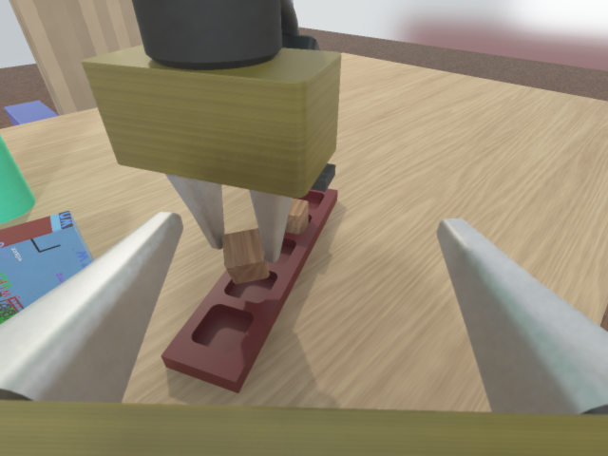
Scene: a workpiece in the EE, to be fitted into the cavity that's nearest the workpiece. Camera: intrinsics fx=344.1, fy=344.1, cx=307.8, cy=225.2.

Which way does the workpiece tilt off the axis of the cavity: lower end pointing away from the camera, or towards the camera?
Away
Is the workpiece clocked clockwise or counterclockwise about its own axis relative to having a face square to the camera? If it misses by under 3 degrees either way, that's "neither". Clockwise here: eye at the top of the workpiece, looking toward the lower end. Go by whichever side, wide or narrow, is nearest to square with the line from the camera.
Clockwise
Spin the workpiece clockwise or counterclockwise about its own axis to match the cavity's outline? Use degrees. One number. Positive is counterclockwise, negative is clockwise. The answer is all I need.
-30
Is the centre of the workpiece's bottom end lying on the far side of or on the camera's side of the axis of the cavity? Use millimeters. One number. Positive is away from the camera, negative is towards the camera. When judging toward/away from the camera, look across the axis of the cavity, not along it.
1.6
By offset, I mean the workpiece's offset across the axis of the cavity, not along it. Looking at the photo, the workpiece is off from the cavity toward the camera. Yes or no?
No
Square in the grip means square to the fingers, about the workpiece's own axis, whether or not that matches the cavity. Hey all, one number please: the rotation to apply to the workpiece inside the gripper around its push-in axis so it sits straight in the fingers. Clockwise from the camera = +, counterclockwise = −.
29°
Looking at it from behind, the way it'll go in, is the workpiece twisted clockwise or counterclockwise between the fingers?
counterclockwise
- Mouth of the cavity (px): (251, 283)
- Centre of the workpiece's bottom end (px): (249, 264)
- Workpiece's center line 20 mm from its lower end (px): (243, 249)
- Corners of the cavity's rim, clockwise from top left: (242, 263), (280, 273), (262, 304), (221, 293)
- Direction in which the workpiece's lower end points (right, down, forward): [0.02, 0.53, 0.85]
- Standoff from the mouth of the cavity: 14.1 mm
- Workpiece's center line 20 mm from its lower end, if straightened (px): (246, 239)
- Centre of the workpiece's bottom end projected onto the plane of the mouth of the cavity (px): (251, 281)
